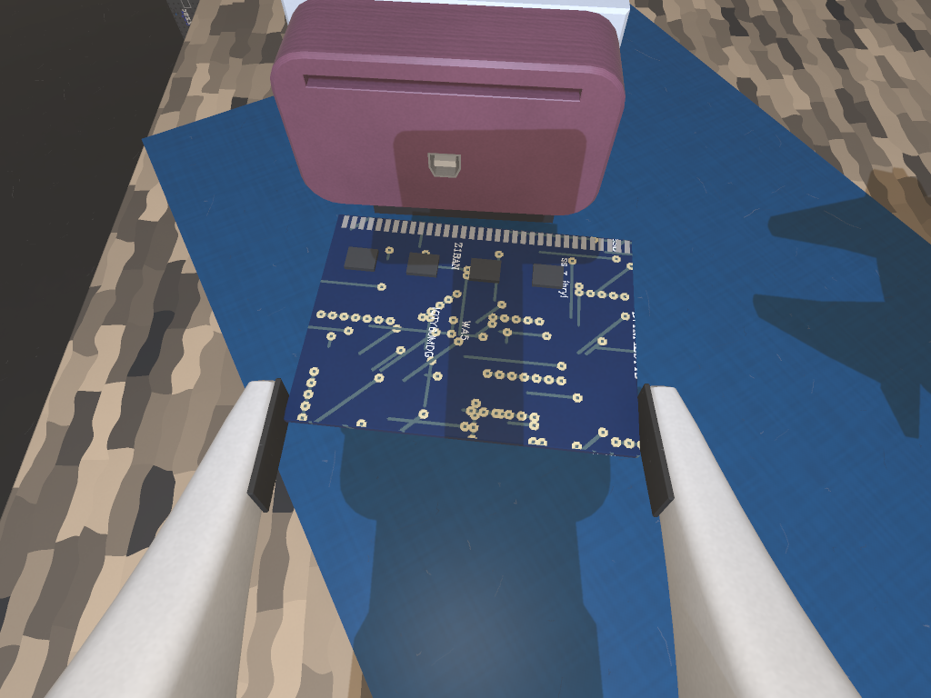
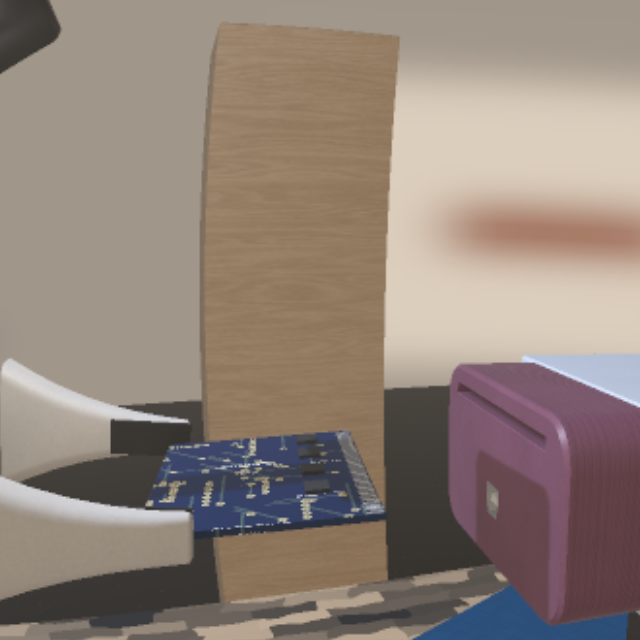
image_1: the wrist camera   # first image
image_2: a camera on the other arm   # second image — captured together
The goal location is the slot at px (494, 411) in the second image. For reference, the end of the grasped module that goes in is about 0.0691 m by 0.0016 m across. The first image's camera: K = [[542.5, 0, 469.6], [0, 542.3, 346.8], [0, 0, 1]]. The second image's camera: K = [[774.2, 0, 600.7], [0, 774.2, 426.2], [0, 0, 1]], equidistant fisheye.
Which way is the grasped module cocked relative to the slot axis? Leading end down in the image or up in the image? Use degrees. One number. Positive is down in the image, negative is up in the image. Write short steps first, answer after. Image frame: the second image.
Leading end at [364, 467]
50 mm back along its center line: [161, 485]
If it were straight, that would be at [159, 480]
The difference has a component of 5.4 px down in the image
At about 4.32 px/mm, that's 5.4 / 4.32 = 1.2 mm
Its tail end leans asin(1.2 / 50) = 1° that way, so its leading end points up in the image
Answer: -1
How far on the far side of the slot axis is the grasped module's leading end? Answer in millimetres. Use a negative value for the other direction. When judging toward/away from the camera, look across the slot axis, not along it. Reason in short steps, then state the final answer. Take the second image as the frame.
The second image: leading end at [364, 467], slot at [494, 411]
The first image: leading end at [483, 228], slot at [442, 88]
Let g be the gap along the axis, d the offset away from the second image's camera, and s the offset downward in the second image
s ≈ 12.4 mm
In the second image it looks 32.2 mm out along the axis: 0.95 g + 0.32 d - 0.01 s = 32.2
In the first image it looks 14.1 mm across the axis (right is positive): -0.92 d + 0.4 s = 14.1
Solving: g = 37.4 mm, d = -9.9 mm
Answer: -9.9
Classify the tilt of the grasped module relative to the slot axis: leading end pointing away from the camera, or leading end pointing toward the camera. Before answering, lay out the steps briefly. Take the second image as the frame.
If it were straight, the grasped module would be seen about 81° from end-on
It's seen about 84° from end-on
Its tail end leans 84 - 81 = 3° away from the camera, so its leading end points toward the camera
Answer: toward
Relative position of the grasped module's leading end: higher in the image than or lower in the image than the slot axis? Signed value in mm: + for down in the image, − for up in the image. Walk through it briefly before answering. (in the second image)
Leading end at [364, 467], slot at [494, 411]
Gap along the axis ≈ 37.5 mm
Pushed straight in, it lands at [509, 457]
Its miss has a component of 47.5 px down in the image
Scale that way ≈ 3.82 px/mm
Offset = 47.5 / 3.82 = 12.4 mm
Answer: 12.4
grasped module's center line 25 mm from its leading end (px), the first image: [473, 320]
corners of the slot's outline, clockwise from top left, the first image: [302, 75], [582, 89], [579, 101], [305, 87]
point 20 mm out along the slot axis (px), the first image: [434, 142]
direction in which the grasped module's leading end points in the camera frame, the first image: [0.10, -0.89, 0.45]
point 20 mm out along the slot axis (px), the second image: [422, 414]
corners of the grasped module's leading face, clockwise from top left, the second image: [349, 431], [385, 510], [386, 518], [350, 436]
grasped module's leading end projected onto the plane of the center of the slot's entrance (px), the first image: [490, 122]
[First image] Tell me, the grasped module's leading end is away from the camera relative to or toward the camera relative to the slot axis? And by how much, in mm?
8.5 mm away
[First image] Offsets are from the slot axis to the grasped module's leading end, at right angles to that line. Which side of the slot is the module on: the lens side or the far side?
the far side
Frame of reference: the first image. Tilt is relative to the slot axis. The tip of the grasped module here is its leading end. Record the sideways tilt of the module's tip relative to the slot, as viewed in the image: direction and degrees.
Right, 2°
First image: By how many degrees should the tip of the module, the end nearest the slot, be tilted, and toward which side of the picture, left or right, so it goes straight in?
2° to the left
